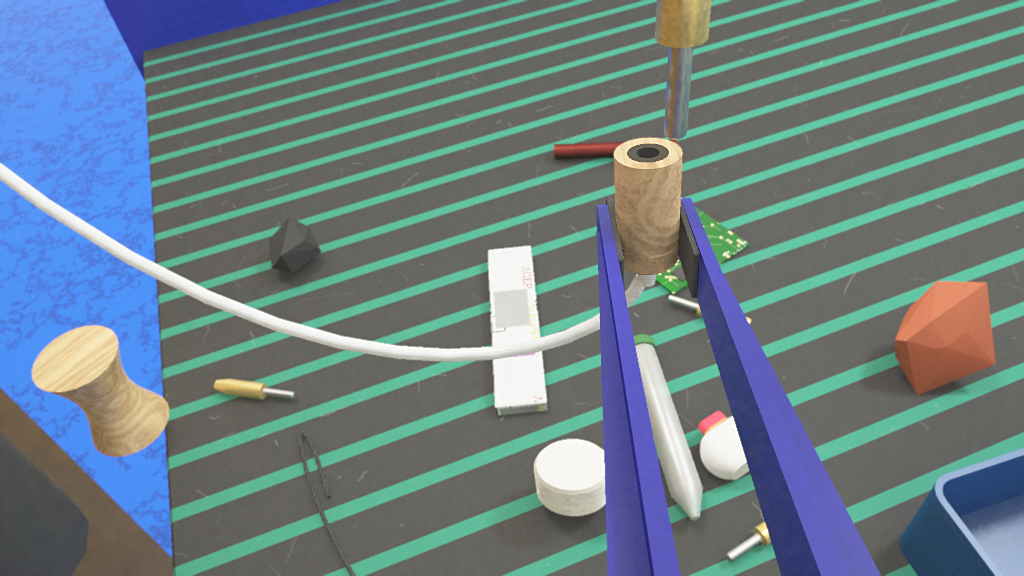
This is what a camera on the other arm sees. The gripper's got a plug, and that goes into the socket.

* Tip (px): (675,136)
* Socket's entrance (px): (647,152)
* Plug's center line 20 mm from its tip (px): (682,25)
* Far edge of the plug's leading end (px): (675,132)
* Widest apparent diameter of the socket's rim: 24 px
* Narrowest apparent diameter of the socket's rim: 11 px
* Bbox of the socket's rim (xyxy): [636, 147, 659, 158]
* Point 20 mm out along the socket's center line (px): (648,46)
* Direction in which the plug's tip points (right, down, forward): [0.08, 0.77, 0.63]
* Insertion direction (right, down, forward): [0.10, 0.80, 0.60]
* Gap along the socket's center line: 4.5 mm
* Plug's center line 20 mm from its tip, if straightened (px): (678,23)
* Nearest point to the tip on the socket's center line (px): (648,130)
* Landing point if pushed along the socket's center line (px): (674,158)

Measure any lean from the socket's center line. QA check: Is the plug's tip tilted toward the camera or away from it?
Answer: The tip is tilted 2° away from the camera.

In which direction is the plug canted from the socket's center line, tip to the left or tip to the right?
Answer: Left

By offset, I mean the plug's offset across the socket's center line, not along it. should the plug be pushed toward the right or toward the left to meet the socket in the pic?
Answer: toward the left

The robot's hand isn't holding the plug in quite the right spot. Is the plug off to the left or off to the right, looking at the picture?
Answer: It's off to the right.

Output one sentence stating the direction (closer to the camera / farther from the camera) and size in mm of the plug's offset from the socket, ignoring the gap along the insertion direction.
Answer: The plug is 2.5 mm closer to the camera.

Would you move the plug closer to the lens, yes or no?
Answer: No
